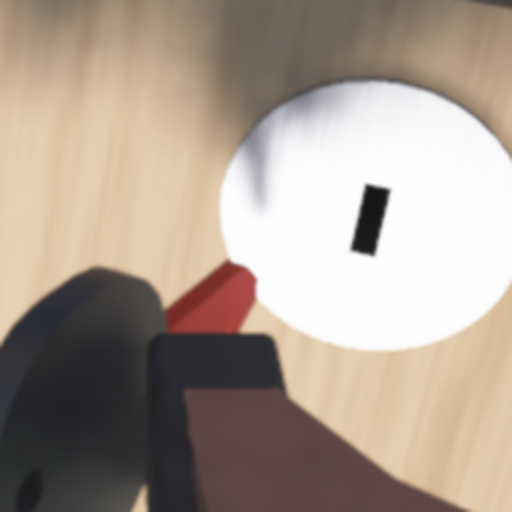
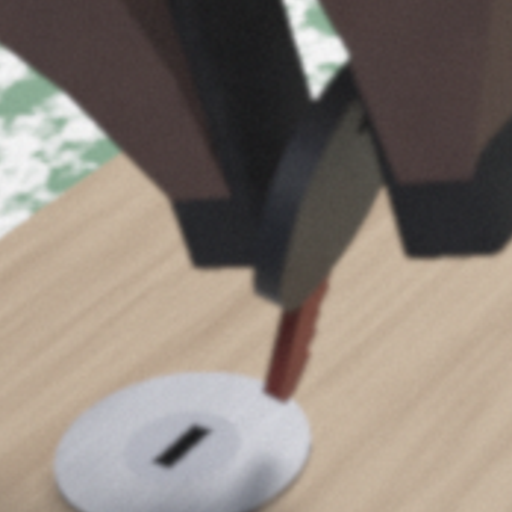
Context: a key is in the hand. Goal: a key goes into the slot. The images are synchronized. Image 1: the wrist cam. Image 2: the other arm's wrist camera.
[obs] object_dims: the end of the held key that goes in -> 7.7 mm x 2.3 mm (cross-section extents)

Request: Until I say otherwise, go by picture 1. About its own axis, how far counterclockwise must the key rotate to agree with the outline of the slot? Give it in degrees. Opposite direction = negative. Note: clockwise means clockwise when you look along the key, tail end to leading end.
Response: -7

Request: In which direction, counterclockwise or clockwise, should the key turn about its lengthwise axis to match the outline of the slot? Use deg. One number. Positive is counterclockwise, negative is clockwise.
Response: -7

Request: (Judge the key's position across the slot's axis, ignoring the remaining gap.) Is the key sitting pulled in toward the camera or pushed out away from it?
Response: Pushed out away from the camera, 6 mm.

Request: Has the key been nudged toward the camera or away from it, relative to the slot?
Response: Away from it

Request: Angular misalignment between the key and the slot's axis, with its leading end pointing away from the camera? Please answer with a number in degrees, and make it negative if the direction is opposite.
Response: 2

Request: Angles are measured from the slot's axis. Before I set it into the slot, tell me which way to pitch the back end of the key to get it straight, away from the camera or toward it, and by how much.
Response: Away from the camera by 2°

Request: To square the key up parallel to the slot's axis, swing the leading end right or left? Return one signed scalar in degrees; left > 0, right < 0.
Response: 20

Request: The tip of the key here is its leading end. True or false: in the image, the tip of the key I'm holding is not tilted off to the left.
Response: True
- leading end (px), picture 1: (248, 285)
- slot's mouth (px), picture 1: (370, 220)
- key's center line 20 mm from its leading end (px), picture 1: (148, 370)
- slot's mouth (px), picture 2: (182, 446)
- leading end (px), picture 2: (281, 394)
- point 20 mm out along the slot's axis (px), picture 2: (155, 300)
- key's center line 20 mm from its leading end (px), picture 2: (313, 268)
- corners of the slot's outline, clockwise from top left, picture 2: (150, 462), (193, 423), (214, 430), (170, 470)
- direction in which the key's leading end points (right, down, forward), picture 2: [-0.21, 0.61, 0.76]
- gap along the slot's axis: 7 mm
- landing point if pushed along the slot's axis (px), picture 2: (287, 440)
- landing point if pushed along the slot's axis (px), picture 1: (256, 253)

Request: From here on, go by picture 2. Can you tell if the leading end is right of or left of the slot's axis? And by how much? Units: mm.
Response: 12 mm right

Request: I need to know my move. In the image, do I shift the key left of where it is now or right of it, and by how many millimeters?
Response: Left of it, 12 mm
